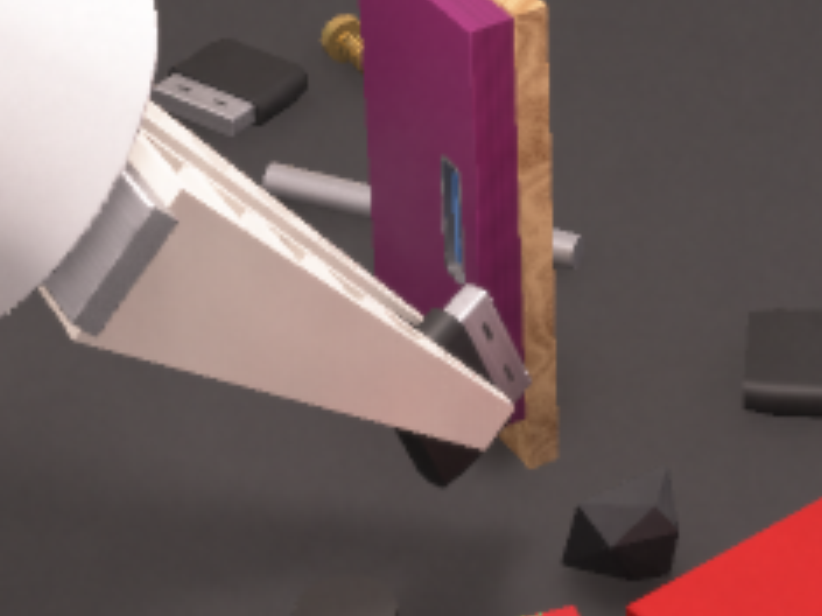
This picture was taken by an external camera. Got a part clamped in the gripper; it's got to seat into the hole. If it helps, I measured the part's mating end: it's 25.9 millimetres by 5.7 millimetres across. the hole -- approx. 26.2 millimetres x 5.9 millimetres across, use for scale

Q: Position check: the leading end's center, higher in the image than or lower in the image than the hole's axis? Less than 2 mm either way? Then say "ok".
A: Lower

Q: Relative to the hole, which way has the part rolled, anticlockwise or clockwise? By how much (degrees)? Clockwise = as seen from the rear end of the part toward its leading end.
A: Anticlockwise, 5°

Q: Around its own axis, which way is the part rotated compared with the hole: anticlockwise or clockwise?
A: Anticlockwise

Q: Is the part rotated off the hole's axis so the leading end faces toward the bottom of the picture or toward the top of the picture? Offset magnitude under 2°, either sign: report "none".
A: Up

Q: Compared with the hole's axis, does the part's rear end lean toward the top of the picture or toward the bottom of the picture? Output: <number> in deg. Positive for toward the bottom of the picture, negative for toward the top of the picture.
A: 25
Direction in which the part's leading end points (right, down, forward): [0.63, -0.63, 0.45]
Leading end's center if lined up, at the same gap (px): (403,238)
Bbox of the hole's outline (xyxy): [442, 157, 462, 283]
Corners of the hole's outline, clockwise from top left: (442,157), (457,172), (462,283), (447,268)
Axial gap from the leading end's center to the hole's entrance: 11.1 mm

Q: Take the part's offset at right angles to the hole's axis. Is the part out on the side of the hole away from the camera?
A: No
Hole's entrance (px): (452,220)
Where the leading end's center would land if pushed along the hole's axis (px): (551,314)
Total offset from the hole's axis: 36.6 mm
